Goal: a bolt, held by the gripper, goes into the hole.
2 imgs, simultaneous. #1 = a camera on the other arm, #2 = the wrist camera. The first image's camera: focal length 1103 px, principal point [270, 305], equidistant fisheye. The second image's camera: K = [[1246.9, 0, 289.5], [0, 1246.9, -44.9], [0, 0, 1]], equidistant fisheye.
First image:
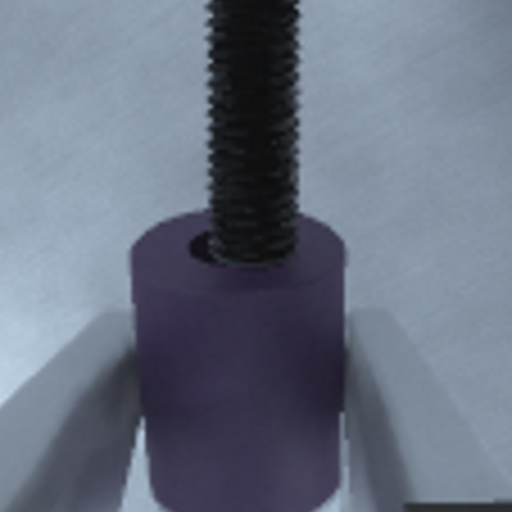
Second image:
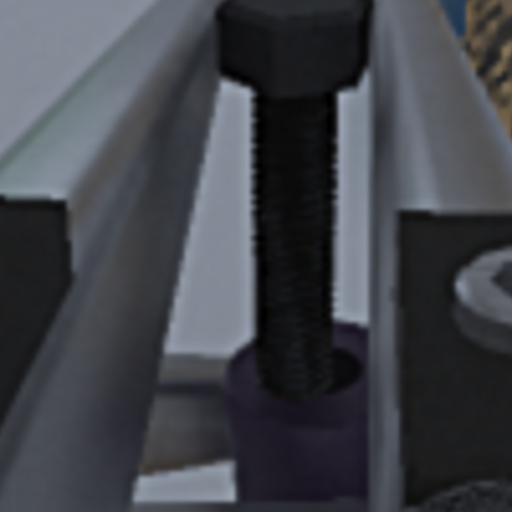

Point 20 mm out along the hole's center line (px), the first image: [230, 26]
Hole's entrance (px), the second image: [318, 369]
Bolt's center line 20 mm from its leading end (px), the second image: [294, 205]
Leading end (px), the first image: [253, 253]

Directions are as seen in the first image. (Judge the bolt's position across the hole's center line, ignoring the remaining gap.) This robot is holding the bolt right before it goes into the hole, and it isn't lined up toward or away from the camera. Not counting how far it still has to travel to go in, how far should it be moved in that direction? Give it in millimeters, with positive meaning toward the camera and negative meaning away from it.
-3 mm

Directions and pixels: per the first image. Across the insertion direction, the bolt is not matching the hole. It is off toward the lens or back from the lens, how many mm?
Toward the lens, 3 mm.
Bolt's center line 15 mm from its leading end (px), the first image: [253, 84]
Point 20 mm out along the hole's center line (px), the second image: [309, 198]
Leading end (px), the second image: [293, 379]

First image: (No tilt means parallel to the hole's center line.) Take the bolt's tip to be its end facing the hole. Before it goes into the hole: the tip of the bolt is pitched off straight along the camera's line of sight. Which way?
Toward the lens
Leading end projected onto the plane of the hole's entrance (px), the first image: [253, 260]

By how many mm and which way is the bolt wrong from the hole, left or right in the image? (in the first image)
1 mm right
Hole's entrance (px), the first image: [237, 245]
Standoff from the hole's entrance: 1 mm
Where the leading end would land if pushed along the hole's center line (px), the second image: [293, 384]
